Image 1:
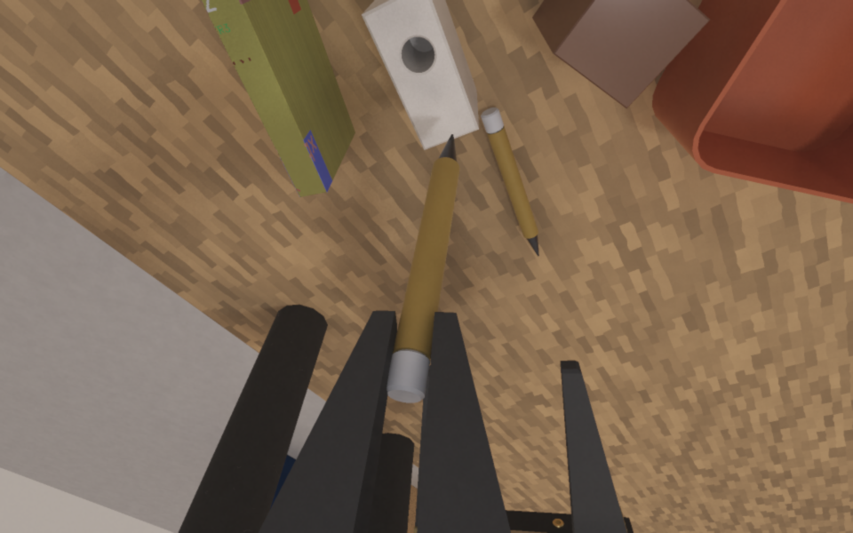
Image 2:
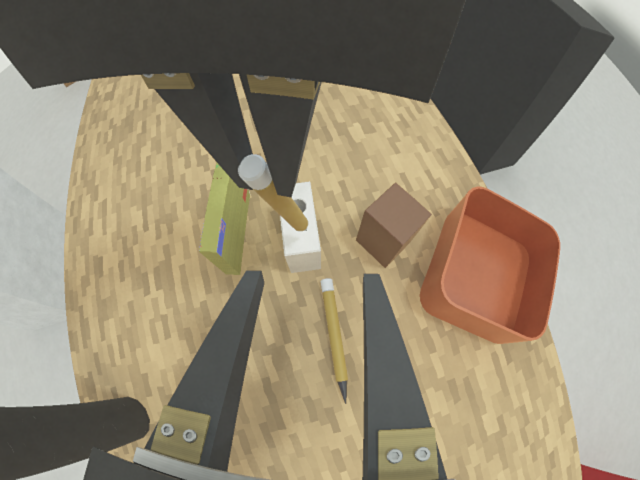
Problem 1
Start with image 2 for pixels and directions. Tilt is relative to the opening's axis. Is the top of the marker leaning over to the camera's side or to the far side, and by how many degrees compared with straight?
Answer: To the camera's side, 9 degrees.

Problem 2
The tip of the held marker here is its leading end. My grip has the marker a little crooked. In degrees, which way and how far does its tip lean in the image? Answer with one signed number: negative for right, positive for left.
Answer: -9°

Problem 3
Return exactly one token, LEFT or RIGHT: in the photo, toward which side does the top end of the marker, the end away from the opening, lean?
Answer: LEFT

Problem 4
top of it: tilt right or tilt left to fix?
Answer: right

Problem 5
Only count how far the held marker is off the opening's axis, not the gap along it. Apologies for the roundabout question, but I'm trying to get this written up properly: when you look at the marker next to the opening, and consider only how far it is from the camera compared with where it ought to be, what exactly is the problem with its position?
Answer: It's too close to the camera

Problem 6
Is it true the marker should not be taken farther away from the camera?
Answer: No

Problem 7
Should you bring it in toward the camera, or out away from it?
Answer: Out away from it

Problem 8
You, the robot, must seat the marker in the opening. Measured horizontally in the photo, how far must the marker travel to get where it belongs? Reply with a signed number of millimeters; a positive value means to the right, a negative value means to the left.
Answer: -4 mm

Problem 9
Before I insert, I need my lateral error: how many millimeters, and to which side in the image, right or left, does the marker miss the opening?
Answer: 4 mm, right

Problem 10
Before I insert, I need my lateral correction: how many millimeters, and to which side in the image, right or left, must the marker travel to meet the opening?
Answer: 4 mm, left
